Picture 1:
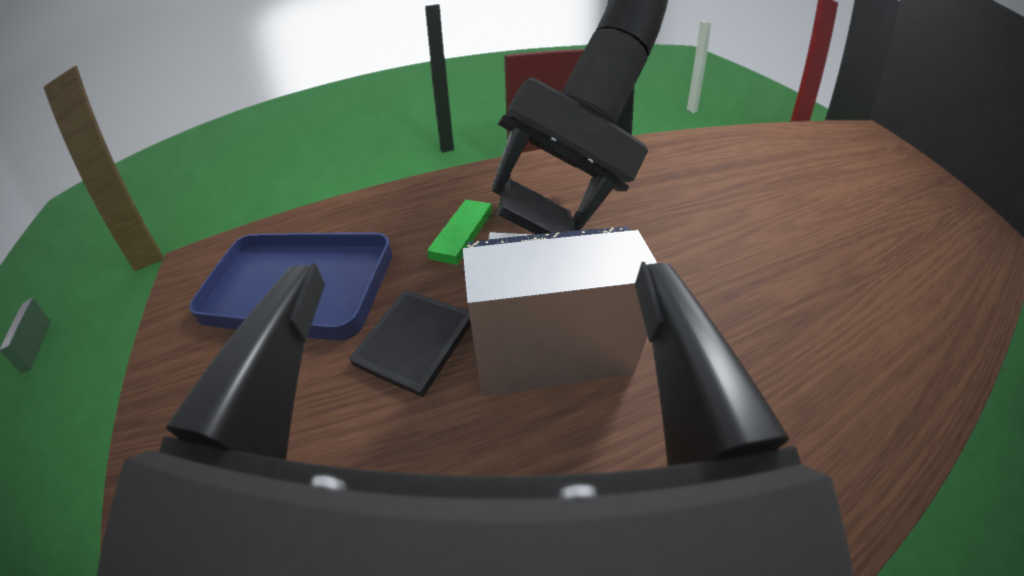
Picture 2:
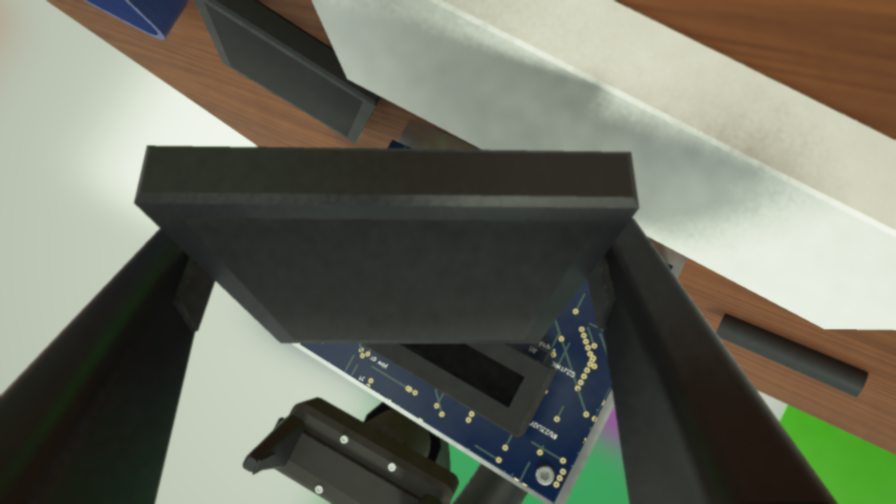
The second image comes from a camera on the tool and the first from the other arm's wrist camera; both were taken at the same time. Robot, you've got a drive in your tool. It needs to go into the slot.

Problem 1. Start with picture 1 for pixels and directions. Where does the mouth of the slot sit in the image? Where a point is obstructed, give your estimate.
(539, 245)

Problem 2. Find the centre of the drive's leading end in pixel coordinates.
(539, 230)

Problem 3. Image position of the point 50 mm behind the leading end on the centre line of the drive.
(537, 207)

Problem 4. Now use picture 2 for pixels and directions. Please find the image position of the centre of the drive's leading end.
(410, 328)

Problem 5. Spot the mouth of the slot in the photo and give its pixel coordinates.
(416, 335)

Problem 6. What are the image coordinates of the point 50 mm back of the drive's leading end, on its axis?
(401, 252)

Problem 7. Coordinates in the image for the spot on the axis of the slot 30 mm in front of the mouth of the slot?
(379, 322)

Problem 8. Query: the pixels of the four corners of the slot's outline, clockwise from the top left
(336, 271), (524, 376), (508, 408), (320, 298)

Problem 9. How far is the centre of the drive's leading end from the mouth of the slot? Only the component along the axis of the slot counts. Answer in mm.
18.4 mm

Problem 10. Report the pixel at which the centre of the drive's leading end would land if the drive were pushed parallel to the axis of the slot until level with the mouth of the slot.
(430, 335)

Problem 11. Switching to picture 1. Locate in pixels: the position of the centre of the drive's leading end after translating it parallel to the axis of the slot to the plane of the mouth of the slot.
(544, 247)

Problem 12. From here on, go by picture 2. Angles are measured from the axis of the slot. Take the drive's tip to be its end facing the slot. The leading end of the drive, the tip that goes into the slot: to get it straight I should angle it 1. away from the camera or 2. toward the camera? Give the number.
2

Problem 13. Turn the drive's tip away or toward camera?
toward

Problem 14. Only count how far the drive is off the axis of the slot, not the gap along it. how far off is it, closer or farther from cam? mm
closer, 3.9 mm

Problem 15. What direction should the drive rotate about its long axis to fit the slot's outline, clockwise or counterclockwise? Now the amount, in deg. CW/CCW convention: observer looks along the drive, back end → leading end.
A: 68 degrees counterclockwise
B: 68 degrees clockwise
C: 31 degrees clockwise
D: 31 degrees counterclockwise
C

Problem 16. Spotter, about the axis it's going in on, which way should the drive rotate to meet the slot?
Clockwise
